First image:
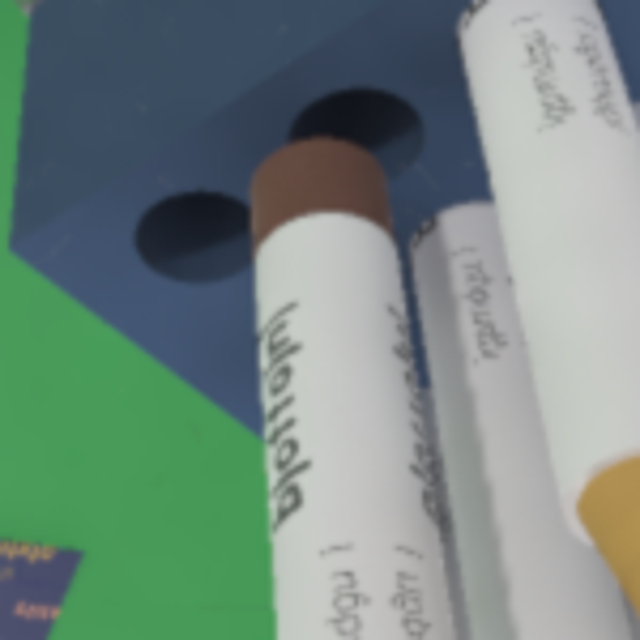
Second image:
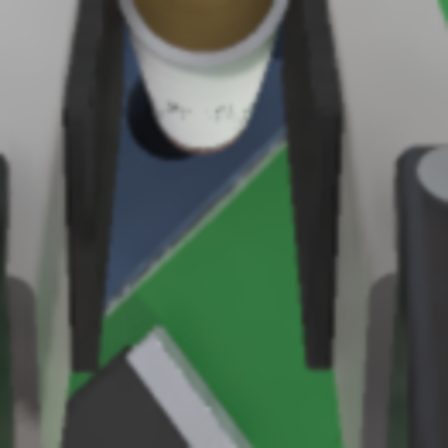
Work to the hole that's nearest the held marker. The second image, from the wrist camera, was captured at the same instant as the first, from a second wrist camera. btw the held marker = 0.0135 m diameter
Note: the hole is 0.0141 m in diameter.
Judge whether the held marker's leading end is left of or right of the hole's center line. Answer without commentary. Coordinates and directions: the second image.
Right

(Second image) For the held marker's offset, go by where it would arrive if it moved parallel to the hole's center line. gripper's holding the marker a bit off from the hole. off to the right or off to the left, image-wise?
to the right

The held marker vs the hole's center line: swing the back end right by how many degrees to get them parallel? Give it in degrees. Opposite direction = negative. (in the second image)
0

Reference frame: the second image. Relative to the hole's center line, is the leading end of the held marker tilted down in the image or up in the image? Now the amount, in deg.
0°
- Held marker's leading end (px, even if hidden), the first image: (317, 183)
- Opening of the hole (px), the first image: (355, 140)
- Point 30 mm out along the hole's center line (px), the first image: (385, 361)
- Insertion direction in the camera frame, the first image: [0.00, -0.67, 0.74]
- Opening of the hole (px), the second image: (173, 109)
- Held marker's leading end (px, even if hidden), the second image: (203, 103)
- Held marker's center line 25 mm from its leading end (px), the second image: (203, 83)
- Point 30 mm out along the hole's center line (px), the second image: (168, 86)
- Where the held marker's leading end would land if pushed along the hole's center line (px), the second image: (203, 107)
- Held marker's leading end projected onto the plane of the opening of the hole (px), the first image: (313, 142)

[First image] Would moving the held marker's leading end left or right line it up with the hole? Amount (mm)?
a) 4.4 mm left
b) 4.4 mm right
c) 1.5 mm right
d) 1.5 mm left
b
